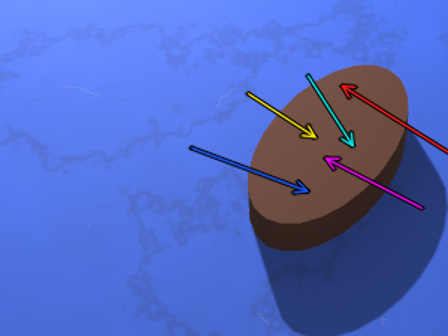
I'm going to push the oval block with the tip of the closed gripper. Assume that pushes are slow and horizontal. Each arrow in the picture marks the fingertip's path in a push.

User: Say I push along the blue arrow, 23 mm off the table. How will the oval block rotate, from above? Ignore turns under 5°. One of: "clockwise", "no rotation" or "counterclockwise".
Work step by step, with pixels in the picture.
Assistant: The push goes from (191, 147) to (307, 191).
In the picture, it goes mostly right.
The center of mass is at (329, 155). Projected to the push's height, it's at (329, 146).
The push's line passes below the center of mass.
Pushing right, below the center of mass, turns it counterclockwise.
Answer: counterclockwise
